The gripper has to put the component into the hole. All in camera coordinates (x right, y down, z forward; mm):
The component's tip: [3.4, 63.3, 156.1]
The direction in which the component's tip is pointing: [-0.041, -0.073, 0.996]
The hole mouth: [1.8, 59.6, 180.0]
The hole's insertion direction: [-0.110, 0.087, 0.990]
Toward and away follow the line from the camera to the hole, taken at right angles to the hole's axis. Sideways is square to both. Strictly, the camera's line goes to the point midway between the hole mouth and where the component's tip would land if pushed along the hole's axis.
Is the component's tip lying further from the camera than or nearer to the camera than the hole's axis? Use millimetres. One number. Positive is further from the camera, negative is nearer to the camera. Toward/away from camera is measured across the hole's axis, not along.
5
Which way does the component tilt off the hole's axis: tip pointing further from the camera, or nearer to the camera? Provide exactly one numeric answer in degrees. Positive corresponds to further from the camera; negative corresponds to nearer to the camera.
-7
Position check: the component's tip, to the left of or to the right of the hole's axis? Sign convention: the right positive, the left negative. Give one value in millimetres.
-3
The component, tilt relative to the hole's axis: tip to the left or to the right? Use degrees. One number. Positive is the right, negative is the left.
7
